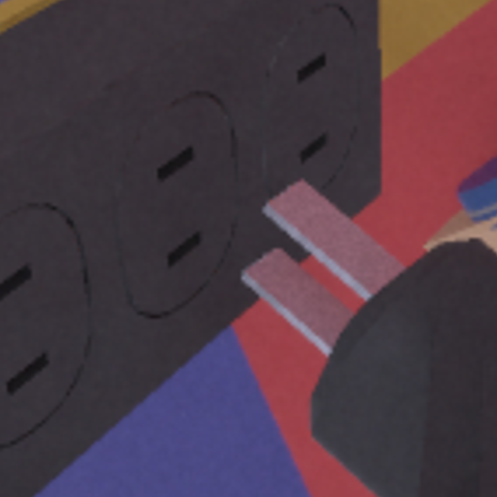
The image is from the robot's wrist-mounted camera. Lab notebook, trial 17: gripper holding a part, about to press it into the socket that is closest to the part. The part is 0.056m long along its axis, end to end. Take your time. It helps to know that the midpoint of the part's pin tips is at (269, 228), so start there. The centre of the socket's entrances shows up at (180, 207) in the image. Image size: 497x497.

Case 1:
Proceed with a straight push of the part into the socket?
Not yet. Swing the part's back end 20 deg up in the image and 11 deg towards the camera, pivoting on its leading end. Roll it 2 deg clockwise, as seen from its back end. Move the part 1.3 mm down in the image and 0.9 mm away from the camera. Then guide it straight in.
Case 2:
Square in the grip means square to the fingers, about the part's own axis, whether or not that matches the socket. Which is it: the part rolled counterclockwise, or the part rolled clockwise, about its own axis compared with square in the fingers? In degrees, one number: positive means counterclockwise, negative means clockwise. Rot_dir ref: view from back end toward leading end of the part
-1
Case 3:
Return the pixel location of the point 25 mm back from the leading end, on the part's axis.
(425, 364)
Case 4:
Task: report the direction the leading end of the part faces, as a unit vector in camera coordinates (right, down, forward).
[-0.72, -0.65, 0.24]
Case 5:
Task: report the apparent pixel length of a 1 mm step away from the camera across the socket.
4.5
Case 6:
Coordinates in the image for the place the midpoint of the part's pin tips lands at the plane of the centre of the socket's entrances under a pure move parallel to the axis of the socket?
(179, 196)
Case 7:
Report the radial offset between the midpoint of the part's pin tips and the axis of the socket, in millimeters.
1.6 mm
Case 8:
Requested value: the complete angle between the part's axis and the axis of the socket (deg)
22 deg
